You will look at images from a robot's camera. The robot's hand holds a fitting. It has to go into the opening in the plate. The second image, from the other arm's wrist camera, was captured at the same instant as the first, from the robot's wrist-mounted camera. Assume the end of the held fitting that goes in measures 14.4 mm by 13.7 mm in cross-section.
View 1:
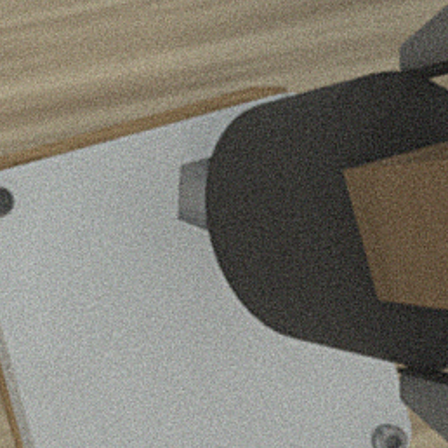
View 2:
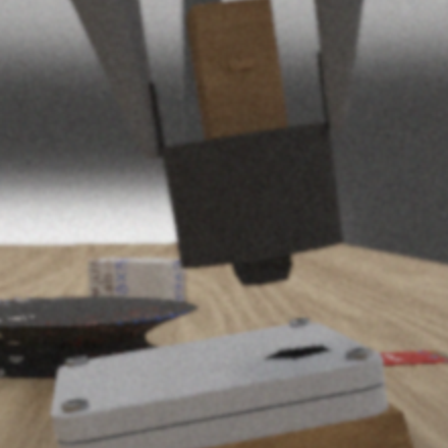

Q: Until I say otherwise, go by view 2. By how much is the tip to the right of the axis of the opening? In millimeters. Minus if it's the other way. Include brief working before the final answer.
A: Tip at (266, 282), opening at (298, 352)
Gap along the axis ≈ 17.9 mm
Pushed straight in, it lands at (276, 355)
Its miss has a component of 22.0 px to the left
Scale that way ≈ 4.13 px/mm
Offset = 22.0 / 4.13 = 5.3 mm
=> -5.3
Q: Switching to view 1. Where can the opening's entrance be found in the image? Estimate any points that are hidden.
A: (215, 193)
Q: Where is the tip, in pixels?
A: (269, 221)
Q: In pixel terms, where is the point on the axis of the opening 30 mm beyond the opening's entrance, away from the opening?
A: (309, 187)
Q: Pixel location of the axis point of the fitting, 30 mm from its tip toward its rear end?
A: (393, 220)
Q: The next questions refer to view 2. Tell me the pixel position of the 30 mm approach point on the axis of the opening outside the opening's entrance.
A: (281, 227)
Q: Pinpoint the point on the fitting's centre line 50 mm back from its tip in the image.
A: (234, 61)
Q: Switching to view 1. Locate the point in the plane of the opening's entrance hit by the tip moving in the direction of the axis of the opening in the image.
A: (218, 221)
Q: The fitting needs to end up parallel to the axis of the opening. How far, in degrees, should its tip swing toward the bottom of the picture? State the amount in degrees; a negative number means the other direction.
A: 0
